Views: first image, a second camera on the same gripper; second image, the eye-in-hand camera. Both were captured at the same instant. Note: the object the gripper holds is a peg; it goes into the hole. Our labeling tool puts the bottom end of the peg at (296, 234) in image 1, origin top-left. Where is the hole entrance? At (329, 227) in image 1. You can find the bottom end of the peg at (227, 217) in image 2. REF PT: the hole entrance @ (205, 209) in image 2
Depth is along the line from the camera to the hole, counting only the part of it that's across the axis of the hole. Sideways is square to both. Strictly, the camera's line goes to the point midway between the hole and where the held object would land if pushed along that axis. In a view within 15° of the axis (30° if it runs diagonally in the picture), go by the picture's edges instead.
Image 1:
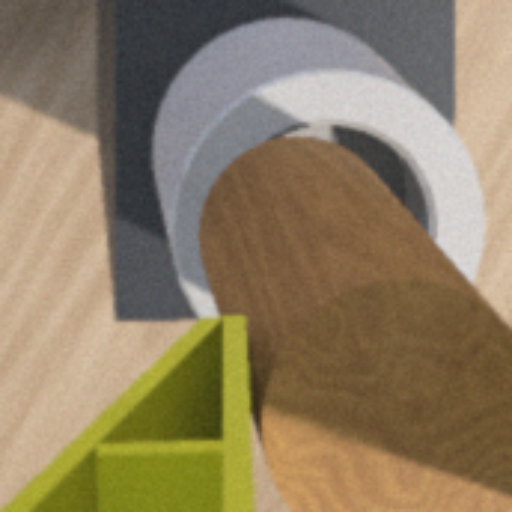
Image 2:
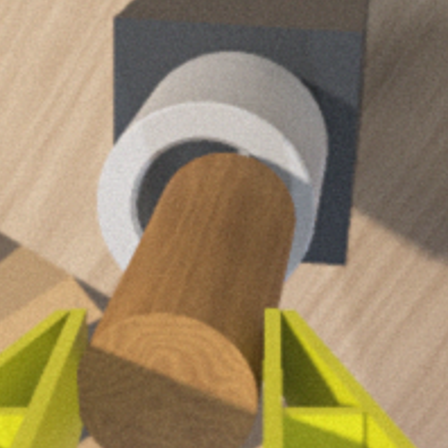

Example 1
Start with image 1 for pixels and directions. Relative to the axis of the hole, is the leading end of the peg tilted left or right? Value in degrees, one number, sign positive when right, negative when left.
-1
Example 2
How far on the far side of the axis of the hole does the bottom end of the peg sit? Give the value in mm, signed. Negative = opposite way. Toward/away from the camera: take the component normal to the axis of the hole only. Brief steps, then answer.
Image 1: leading end at (296, 234), hole at (329, 227)
Image 2: leading end at (227, 217), hole at (205, 209)
Let g be the gap along the axis, d the offset away from image 1's camera, and s the offset to the right in image 1
s ≈ -3.1 mm
In image 1 it looks -0.9 mm out along the axis: 0.29 g + 0.96 d + 0.03 s = -0.9
In image 2 it looks -0.2 mm out along the axis: 0.34 g - 0.63 d + 0.7 s = -0.2
Solving: g = 2.7 mm, d = -1.7 mm
Answer: -1.7
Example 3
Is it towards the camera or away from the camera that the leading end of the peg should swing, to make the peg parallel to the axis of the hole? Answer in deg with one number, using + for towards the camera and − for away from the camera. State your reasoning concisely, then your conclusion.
If it were straight, the peg would be seen about 17° from end-on
It's seen about 15° from end-on
Its tail end leans 17 - 15 = 2° towards the camera, so its leading end points away from the camera
Answer: 2
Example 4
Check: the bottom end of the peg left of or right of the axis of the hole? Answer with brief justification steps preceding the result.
Leading end at (296, 234), hole at (329, 227)
Gap along the axis ≈ 2.6 mm
Pushed straight in, it lands at (293, 227)
Its miss has a component of 31.4 px left
Scale that way ≈ 10.3 px/mm
Offset = 31.4 / 10.3 = 3.0 mm
Answer: Left
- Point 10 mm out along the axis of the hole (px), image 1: (345, 256)
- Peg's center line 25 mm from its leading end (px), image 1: (337, 305)
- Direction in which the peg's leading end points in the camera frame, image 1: [-0.05, -0.01, 1.00]
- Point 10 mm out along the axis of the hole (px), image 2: (195, 232)
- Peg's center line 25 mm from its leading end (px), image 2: (203, 288)
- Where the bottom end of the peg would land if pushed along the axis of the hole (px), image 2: (229, 211)
